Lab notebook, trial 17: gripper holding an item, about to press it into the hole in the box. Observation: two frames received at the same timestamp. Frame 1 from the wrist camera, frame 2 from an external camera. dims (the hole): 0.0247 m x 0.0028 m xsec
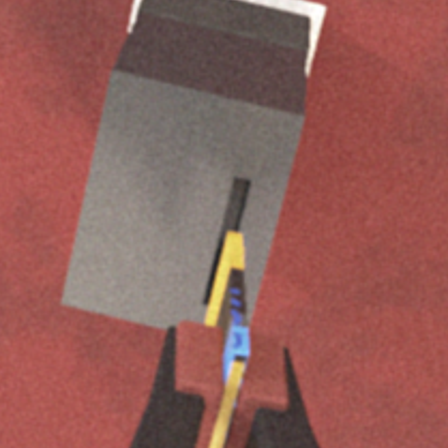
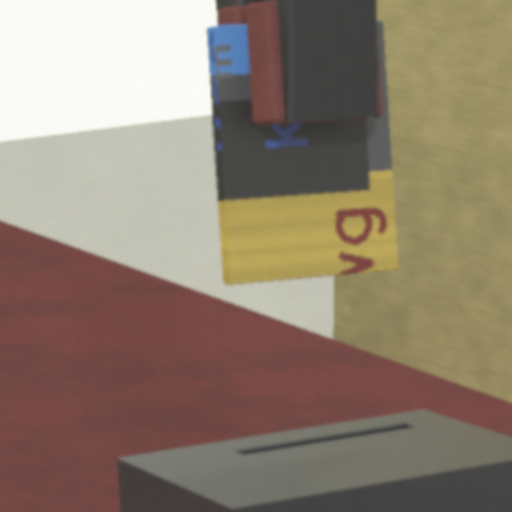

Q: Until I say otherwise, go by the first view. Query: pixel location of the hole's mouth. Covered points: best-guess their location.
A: (226, 243)
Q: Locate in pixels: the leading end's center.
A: (217, 299)
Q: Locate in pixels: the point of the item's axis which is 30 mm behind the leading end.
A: (220, 419)
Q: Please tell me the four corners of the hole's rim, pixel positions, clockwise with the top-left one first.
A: (234, 177), (251, 181), (218, 308), (202, 304)
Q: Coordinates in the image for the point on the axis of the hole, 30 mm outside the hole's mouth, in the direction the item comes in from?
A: (212, 334)
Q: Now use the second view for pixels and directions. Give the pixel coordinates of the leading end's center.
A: (312, 277)
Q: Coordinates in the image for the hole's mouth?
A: (326, 438)
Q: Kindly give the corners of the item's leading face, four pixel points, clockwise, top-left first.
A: (223, 284), (390, 269), (398, 269), (230, 285)
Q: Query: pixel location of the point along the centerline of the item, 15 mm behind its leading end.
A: (304, 158)
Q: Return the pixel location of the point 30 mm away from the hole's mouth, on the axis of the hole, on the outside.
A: (315, 207)
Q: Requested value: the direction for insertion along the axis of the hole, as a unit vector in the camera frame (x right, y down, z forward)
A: [0.03, 0.98, 0.19]
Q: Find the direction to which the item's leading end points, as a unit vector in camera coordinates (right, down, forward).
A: [0.06, 0.99, 0.09]
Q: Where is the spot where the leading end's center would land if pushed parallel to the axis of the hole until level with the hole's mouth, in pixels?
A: (319, 439)
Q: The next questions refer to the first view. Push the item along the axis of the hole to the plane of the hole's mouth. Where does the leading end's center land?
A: (227, 238)
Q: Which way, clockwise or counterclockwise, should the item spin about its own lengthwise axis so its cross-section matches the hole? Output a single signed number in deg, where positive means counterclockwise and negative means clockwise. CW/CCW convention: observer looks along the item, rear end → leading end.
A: 0
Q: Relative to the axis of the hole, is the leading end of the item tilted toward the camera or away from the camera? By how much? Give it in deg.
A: Toward, 2°
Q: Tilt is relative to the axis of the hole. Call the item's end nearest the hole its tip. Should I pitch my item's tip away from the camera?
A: Yes.
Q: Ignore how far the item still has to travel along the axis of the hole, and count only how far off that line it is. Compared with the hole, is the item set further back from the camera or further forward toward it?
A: Further forward
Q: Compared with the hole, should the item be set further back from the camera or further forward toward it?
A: Further back
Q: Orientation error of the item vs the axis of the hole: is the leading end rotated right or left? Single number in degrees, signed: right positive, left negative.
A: -5
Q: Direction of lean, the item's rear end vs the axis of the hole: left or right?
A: Right
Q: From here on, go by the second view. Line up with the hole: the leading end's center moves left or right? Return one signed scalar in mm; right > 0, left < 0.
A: 1
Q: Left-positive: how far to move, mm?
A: -1 mm
